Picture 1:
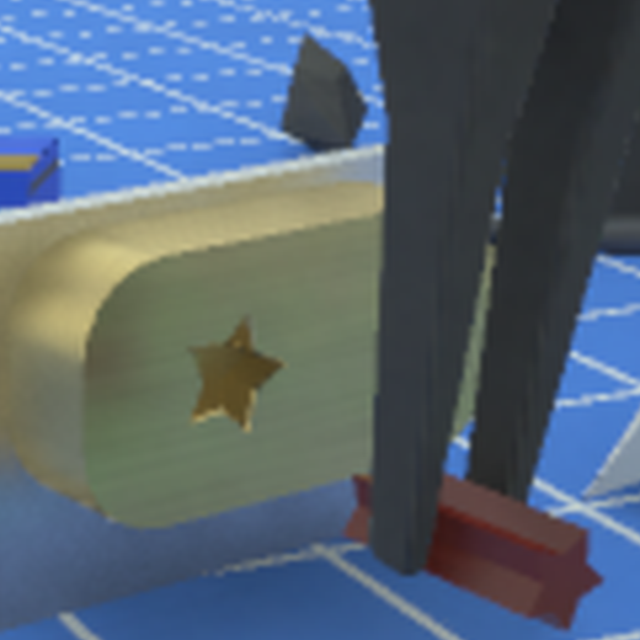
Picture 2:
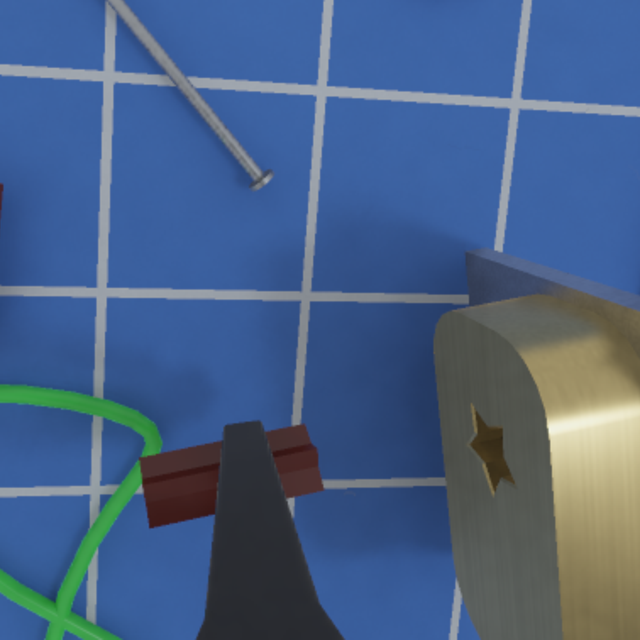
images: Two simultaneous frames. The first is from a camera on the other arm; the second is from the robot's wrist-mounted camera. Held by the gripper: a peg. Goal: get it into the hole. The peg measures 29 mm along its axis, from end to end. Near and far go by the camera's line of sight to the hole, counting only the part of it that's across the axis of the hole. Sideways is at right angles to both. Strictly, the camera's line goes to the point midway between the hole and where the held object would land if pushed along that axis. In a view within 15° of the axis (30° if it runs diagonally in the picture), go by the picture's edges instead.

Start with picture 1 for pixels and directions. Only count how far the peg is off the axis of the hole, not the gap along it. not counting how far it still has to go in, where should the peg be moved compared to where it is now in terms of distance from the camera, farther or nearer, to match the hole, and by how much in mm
nearer, 3.2 mm
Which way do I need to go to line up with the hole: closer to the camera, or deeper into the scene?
Closer to the camera.
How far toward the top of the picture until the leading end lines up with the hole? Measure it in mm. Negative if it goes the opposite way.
7.4
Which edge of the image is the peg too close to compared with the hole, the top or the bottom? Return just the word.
bottom
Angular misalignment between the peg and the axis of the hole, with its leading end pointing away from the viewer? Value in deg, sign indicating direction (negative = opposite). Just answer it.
0
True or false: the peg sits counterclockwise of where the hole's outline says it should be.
False.
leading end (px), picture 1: (378, 503)
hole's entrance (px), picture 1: (233, 375)
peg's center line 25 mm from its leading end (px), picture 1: (539, 571)
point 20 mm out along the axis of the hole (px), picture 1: (342, 417)
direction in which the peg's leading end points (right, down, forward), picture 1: [-0.53, -0.28, 0.80]
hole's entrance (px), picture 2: (489, 451)
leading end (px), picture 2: (313, 459)
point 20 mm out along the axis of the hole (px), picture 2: (372, 477)
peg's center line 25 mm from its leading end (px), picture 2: (167, 490)
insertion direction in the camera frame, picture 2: [0.98, -0.17, 0.12]
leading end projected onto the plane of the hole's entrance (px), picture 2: (463, 426)
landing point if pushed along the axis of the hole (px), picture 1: (228, 440)
